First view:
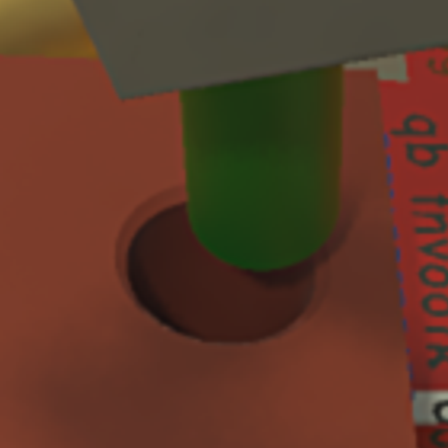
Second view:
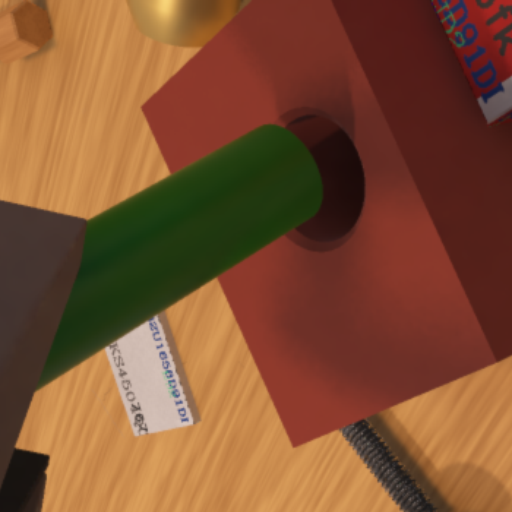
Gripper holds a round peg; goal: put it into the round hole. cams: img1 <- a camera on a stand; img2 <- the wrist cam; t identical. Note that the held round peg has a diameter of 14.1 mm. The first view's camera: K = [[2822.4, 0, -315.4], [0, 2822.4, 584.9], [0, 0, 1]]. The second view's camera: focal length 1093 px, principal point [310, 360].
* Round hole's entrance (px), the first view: [222, 261]
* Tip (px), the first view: [263, 203]
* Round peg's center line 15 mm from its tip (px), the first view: [261, 119]
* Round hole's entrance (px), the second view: [310, 180]
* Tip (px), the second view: [284, 173]
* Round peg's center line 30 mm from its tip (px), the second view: [113, 273]
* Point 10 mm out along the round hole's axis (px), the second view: [261, 192]
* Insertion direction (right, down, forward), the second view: [0.68, -0.27, 0.69]
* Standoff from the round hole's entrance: 7.2 mm
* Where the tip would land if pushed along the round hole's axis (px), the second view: [319, 165]
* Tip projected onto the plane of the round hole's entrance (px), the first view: [251, 254]
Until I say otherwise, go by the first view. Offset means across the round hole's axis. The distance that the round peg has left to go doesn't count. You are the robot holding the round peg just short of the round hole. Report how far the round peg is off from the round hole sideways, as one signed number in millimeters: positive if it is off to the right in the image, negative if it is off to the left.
+2.5 mm
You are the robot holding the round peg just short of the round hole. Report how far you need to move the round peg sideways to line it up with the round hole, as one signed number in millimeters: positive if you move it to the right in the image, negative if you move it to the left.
-2.5 mm
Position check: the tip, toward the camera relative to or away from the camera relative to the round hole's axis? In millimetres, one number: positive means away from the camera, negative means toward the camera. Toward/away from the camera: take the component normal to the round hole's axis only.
1.7
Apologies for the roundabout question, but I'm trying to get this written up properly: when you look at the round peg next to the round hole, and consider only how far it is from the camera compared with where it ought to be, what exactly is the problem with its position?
It's too far from the camera
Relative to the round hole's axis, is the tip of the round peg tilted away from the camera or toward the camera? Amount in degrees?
Away, 14°
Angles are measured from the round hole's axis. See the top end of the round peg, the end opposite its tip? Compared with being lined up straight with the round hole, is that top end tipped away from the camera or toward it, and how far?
Toward the camera, 14 degrees.
